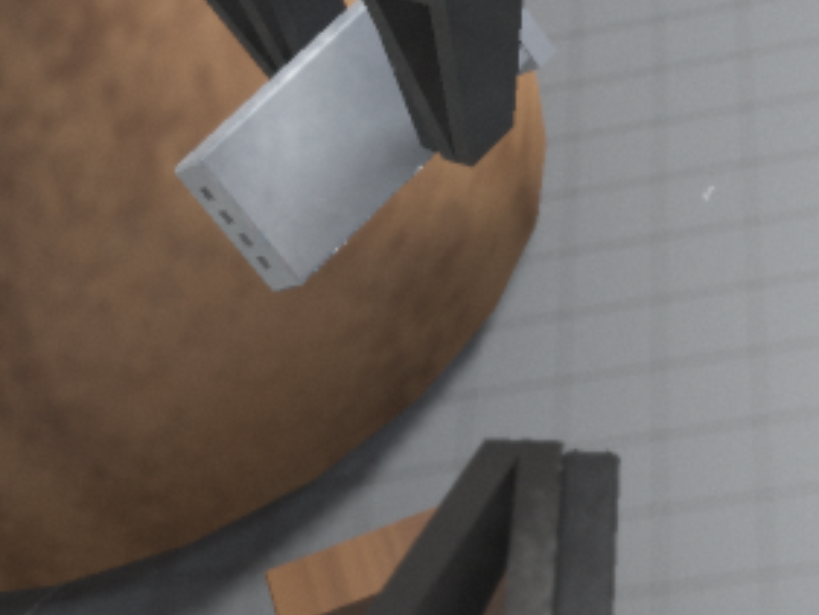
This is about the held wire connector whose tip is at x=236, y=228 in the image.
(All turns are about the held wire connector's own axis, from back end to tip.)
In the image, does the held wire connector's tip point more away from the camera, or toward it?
toward
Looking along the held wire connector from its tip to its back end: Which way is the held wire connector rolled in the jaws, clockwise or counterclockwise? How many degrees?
30° counterclockwise
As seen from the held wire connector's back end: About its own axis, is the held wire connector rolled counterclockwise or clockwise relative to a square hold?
clockwise
